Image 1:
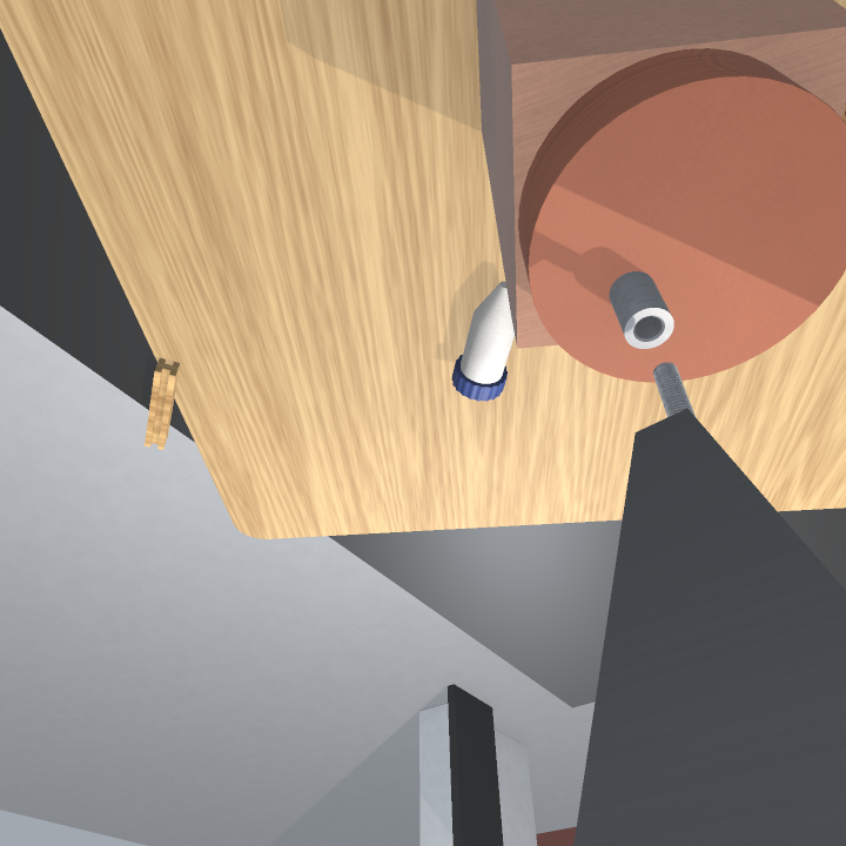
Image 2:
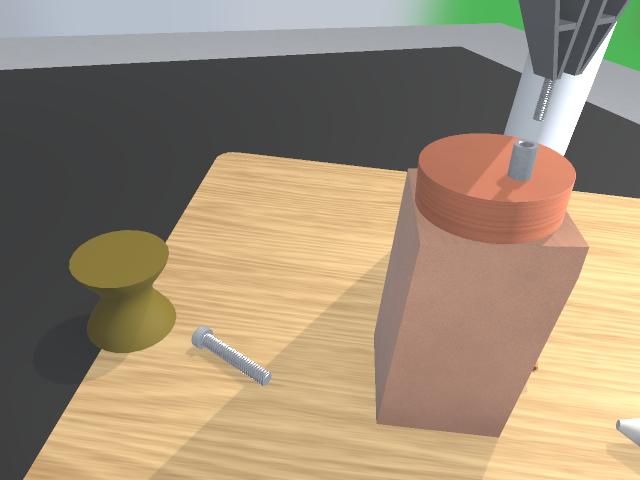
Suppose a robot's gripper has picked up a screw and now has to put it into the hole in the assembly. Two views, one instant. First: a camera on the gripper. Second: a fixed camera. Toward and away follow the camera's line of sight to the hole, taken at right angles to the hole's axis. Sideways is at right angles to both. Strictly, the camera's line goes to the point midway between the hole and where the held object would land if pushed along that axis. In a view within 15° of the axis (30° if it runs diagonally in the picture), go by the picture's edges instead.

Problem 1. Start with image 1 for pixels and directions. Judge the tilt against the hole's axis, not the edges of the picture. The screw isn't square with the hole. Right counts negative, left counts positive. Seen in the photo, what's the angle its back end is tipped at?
3°
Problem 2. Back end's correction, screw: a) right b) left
a
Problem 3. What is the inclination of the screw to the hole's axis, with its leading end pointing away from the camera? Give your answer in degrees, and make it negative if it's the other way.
-2
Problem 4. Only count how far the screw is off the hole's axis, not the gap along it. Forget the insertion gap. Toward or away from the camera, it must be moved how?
Toward the camera
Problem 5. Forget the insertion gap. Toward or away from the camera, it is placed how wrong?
Too far away from the camera
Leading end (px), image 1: (664, 370)
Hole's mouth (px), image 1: (649, 328)
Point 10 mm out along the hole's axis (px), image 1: (664, 361)
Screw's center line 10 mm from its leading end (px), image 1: (679, 410)
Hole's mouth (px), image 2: (526, 143)
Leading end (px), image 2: (538, 119)
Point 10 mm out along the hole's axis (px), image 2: (532, 118)
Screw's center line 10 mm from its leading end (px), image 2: (546, 91)
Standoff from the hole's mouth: 9 mm
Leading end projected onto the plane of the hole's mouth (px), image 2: (532, 143)
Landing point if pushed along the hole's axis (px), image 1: (650, 340)
